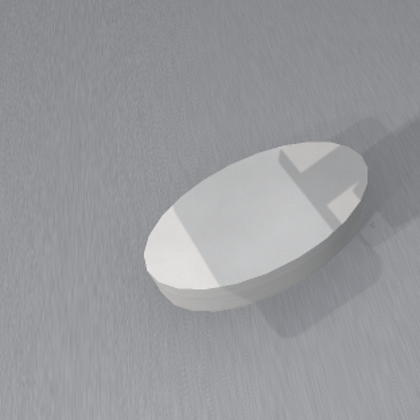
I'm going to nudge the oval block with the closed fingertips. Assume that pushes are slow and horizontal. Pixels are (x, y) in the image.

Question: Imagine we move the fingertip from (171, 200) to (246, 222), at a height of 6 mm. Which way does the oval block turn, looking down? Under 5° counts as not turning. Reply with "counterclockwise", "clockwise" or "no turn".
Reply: no turn
